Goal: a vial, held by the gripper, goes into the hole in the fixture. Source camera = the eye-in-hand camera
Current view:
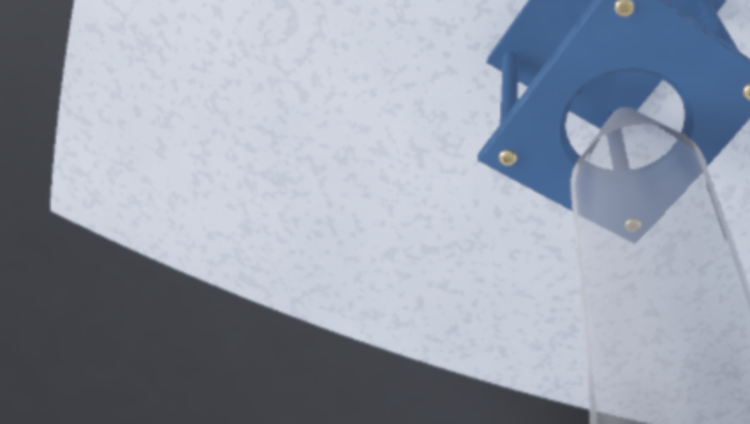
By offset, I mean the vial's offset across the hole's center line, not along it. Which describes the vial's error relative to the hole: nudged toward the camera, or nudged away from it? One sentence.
It's nudged toward the camera.
